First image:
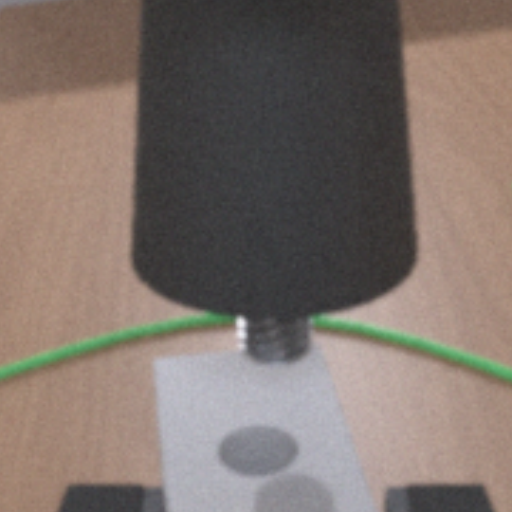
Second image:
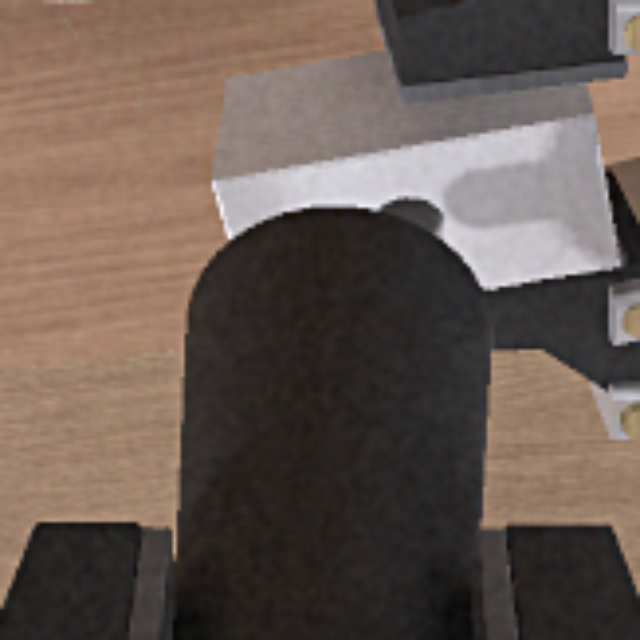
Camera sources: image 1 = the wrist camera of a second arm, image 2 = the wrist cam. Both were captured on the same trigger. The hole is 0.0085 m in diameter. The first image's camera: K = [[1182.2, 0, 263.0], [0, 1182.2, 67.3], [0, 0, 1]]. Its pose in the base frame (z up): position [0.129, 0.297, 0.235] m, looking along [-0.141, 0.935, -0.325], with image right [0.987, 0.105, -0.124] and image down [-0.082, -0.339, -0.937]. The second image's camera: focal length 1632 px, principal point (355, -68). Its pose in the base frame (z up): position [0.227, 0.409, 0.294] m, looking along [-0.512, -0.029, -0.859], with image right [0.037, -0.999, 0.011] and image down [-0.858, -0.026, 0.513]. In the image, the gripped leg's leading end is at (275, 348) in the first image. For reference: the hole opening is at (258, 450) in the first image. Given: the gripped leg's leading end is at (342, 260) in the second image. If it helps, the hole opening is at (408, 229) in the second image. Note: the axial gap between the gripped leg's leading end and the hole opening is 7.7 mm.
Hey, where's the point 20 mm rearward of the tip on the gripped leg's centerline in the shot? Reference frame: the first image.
(273, 175)
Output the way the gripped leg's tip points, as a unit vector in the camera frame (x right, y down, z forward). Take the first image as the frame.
[0.02, 0.95, 0.30]
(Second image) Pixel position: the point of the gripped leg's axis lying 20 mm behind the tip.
(335, 390)
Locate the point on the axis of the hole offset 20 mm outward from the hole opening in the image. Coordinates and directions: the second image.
(413, 350)
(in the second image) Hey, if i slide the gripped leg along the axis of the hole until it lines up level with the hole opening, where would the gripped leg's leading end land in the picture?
(343, 217)
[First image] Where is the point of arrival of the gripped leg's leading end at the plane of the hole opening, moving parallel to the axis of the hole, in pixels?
(277, 409)
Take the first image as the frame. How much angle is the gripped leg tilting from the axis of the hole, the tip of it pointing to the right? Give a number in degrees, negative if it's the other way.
0
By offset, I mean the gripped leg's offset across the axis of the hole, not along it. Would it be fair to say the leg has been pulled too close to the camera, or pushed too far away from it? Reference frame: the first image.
pushed
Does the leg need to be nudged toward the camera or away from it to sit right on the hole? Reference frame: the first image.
Toward it
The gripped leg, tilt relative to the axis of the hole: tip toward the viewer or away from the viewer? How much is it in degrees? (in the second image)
0°
